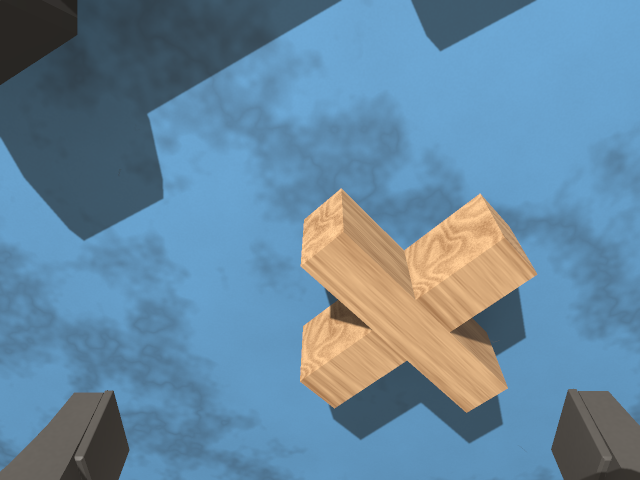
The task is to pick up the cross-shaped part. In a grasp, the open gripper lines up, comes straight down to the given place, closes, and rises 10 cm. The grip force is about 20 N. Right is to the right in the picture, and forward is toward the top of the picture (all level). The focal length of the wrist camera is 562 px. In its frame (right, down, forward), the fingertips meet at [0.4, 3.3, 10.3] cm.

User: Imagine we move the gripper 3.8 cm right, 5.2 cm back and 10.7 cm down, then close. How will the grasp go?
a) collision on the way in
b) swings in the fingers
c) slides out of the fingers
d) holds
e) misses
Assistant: d

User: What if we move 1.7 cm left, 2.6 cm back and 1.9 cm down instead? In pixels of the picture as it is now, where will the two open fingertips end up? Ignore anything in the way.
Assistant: [93, 435] and [432, 435]

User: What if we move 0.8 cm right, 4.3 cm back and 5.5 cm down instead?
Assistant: [230, 379] and [491, 379]

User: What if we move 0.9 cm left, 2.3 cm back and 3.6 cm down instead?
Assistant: [146, 373] and [455, 372]

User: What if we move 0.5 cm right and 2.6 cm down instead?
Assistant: [179, 330] and [537, 329]

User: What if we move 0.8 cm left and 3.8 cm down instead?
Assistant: [138, 298] and [468, 296]

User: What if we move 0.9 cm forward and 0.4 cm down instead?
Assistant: [120, 366] and [561, 364]
